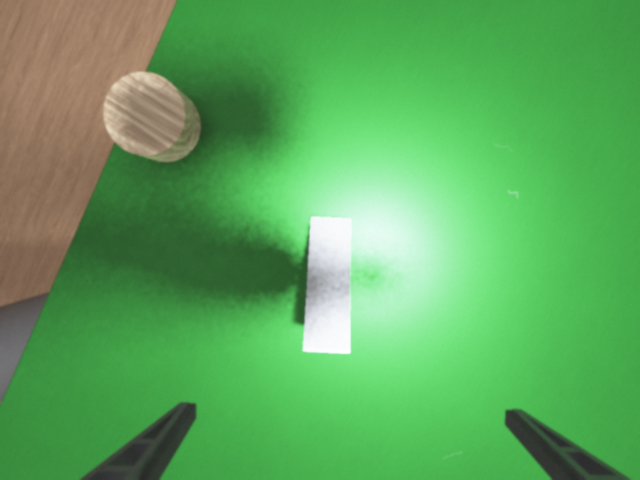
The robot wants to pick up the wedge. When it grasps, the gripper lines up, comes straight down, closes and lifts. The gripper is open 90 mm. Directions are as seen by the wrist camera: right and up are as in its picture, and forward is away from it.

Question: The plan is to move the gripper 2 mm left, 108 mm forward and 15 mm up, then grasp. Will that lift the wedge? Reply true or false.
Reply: true
